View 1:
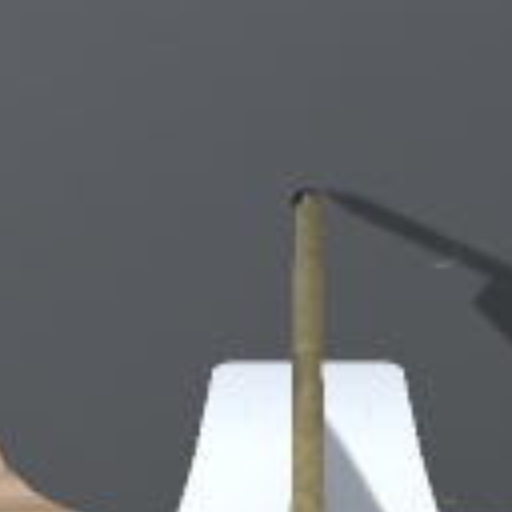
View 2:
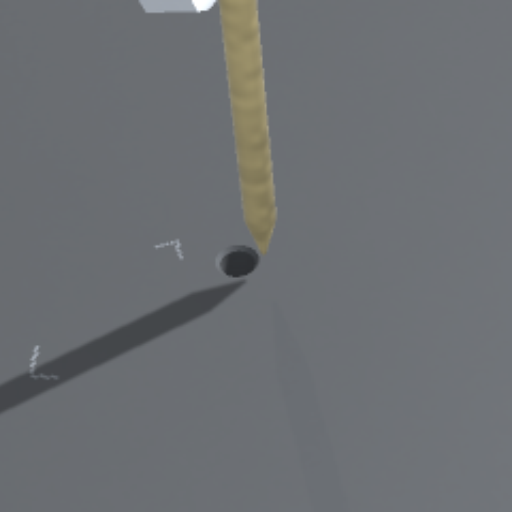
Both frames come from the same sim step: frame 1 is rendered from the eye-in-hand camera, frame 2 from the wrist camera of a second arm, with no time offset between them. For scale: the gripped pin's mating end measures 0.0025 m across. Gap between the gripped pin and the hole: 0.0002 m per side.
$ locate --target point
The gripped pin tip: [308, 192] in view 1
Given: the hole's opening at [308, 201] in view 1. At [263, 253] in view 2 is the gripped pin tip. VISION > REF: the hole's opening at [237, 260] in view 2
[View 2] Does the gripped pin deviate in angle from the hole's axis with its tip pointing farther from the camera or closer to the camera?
farther
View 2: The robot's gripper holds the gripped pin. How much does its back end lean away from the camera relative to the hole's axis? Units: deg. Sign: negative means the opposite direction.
-2
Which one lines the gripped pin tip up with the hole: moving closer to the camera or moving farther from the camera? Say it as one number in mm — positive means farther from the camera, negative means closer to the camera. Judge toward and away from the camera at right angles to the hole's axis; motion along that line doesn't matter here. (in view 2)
+1.6
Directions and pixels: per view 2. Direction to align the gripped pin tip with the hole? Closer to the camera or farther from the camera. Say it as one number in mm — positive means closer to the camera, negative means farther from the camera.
-1.6
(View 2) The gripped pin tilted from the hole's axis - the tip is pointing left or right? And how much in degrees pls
2 degrees left
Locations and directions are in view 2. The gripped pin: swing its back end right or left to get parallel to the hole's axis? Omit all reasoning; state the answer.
left
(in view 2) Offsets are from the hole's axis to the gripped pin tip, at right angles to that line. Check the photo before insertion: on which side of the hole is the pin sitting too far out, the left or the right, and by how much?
The right, 2.2 mm
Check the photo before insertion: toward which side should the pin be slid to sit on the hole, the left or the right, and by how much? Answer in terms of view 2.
The left, 2.2 mm
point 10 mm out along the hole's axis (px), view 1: [308, 261]
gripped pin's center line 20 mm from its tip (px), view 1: [308, 317]
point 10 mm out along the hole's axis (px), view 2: [219, 162]
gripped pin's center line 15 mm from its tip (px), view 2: [247, 99]
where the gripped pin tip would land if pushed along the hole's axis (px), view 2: [266, 271]
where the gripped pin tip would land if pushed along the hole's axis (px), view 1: [308, 181]
